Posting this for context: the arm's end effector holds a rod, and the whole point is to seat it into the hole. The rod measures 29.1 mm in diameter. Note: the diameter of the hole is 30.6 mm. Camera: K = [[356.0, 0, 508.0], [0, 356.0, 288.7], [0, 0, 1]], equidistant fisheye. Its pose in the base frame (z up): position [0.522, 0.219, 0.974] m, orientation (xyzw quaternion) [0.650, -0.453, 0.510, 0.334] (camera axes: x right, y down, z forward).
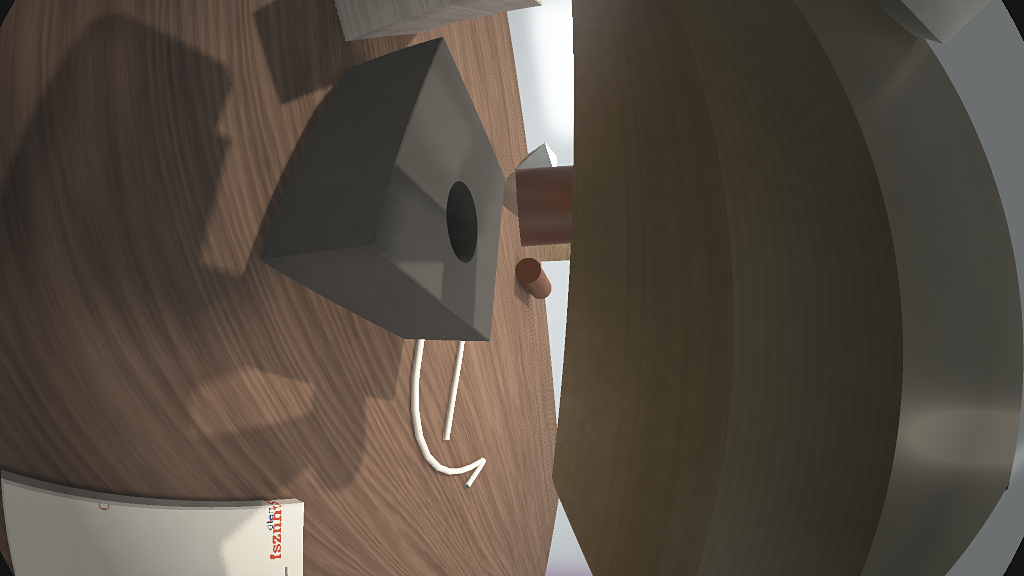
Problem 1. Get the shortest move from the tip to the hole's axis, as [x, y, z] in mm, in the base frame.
[-6.6, 3.5, 0.0]

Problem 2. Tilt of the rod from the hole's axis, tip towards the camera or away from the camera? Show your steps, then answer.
If it were straight, the rod would be seen about 78° from end-on
It's seen about 88° from end-on
Its rear end leans 88 - 78 = 10° away from the camera, so its tip points towards the camera
So: towards

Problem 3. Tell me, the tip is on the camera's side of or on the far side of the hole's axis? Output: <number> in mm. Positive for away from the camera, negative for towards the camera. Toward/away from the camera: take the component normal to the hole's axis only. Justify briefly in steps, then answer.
Tip at (518, 207), hole at (463, 221)
Gap along the axis ≈ 19.7 mm
Pushed straight in, it lands at (469, 212)
Its miss has a component of 6.3 px away from the camera
Scale that way ≈ 0.94 px/mm
Offset = 6.3 / 0.94 = 6.7 mm
So: 6.7

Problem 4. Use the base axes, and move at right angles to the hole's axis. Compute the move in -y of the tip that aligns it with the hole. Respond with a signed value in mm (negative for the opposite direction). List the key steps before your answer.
Move down in the image ≈ 3.4 mm, along [-0.82, -0.57, 0.00]
Move away from the camera ≈ -6.6 mm, along [0.57, -0.82, 0.00]
y: 3.4 × -0.57 + -6.6 × -0.82 = 3.5 mm
So: -3.5

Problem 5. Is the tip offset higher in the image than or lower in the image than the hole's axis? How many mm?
higher, 3.4 mm

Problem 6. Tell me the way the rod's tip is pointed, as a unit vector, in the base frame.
[-0.10, 0.16, -0.98]
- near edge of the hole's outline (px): (447, 224)
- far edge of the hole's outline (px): (477, 220)
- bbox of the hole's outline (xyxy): [446, 181, 477, 262]
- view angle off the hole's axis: 69°
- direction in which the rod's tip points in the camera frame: [-1.00, 0.06, 0.07]
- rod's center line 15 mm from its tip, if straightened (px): (559, 204)
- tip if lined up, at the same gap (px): (515, 217)
